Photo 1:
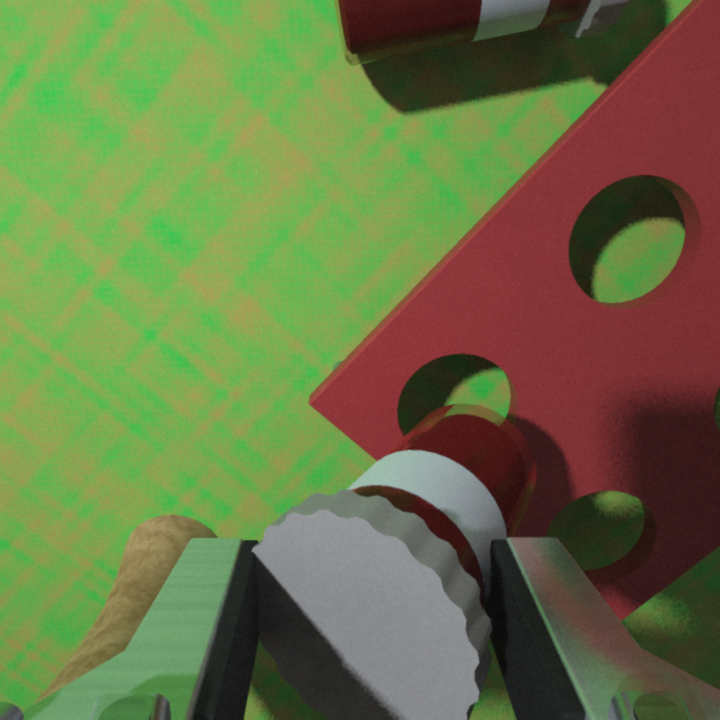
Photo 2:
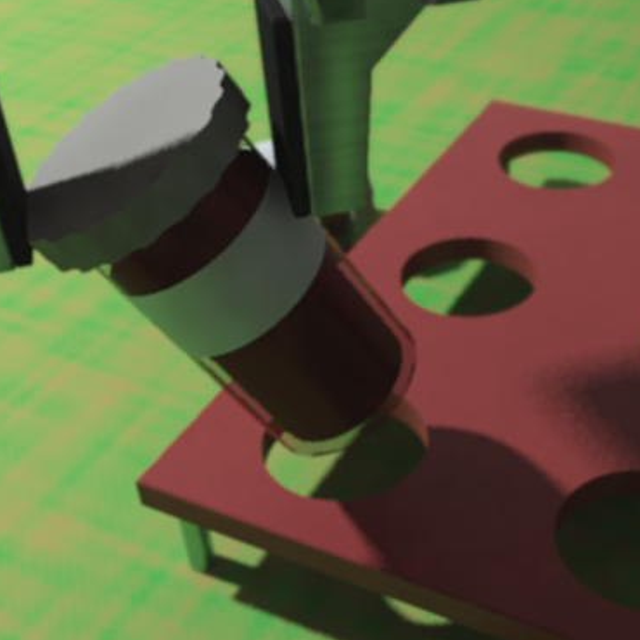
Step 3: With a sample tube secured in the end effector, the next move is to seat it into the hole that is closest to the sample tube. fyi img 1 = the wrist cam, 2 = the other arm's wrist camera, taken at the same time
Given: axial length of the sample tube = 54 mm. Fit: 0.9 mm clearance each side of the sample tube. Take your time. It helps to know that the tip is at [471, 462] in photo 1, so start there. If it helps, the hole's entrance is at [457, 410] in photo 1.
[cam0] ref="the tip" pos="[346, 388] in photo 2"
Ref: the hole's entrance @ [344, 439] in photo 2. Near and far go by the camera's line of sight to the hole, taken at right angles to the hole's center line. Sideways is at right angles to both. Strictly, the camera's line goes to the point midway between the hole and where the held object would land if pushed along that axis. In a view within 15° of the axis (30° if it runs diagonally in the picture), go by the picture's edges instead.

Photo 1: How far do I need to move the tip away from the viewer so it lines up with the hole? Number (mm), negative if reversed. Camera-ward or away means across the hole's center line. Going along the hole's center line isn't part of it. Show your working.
Photo 1: tip at [471, 462], hole at [457, 410]
Photo 2: tip at [346, 388], hole at [344, 439]
Let g be the gap along the axis, d the offset away from photo 1's camera, and s the offset to the right in photo 1
s ≈ -2.0 mm
In photo 1 it looks 11.1 mm out along the axis: 0.45 g + 0.89 d + 0.01 s = 11.1
In photo 2 it looks 8.1 mm out along the axis: 0.72 g - 0.56 d + 0.41 s = 8.1
Solving: g = 15.9 mm, d = 4.5 mm
Final answer: -4.5
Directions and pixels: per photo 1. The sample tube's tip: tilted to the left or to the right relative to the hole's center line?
right
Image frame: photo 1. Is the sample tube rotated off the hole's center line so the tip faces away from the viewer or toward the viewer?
away
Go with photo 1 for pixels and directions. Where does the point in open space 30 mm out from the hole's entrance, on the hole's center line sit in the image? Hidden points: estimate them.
[489, 477]
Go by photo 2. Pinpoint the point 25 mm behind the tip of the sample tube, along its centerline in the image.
[253, 288]
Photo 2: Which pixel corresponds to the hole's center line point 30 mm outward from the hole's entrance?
[331, 299]
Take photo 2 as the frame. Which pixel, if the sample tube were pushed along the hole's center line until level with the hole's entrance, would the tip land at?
[353, 458]
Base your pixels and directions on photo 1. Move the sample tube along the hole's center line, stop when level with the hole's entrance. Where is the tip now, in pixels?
[457, 429]
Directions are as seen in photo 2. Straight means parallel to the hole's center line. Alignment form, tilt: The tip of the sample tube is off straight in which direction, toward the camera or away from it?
The tip is off straight by 3° away from the camera.
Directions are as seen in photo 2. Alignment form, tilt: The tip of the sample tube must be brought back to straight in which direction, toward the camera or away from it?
The tip must be brought back 3° toward the camera.
